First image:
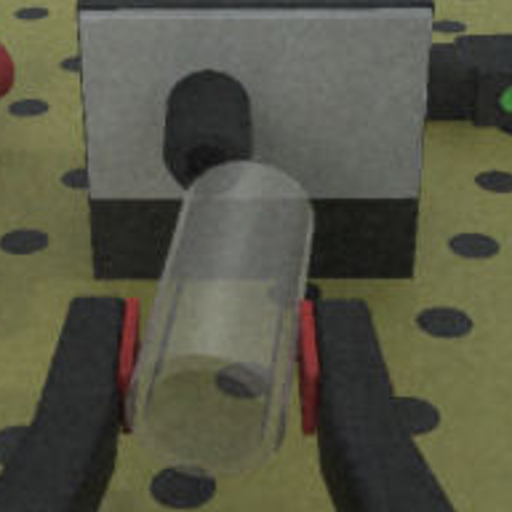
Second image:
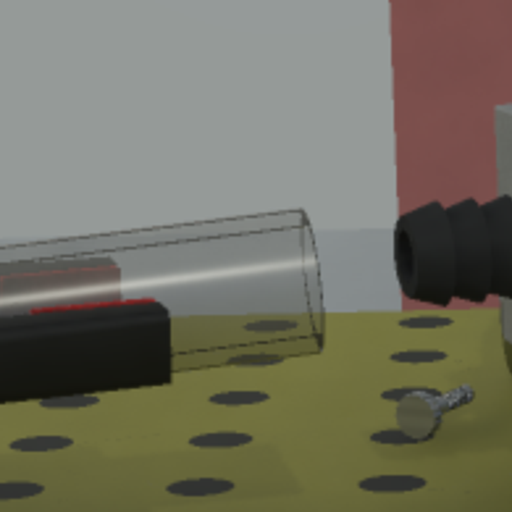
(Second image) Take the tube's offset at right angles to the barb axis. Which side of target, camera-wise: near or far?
Near.

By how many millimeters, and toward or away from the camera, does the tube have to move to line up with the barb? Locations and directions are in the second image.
6.2 mm away from the camera.

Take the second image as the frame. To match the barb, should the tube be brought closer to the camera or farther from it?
Farther

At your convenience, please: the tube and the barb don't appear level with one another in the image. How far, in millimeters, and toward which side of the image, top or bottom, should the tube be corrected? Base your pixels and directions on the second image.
Toward the top, 2.1 mm

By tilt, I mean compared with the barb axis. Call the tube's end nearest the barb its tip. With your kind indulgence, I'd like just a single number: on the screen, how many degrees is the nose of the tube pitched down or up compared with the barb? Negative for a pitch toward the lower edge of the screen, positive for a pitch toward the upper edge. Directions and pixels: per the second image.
+2.0°

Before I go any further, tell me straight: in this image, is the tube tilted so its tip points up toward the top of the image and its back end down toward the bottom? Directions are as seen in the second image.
Yes

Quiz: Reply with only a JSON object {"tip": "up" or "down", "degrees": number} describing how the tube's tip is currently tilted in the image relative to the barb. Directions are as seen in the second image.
{"tip": "up", "degrees": 2.0}

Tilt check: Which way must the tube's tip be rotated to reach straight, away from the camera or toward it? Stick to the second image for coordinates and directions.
The tip must be rotated 8.0° away from the camera.

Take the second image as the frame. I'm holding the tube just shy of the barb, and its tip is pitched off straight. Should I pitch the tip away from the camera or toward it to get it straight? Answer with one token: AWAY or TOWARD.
AWAY

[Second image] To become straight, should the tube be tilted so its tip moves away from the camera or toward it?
It should be tilted so its tip moves away from the camera.
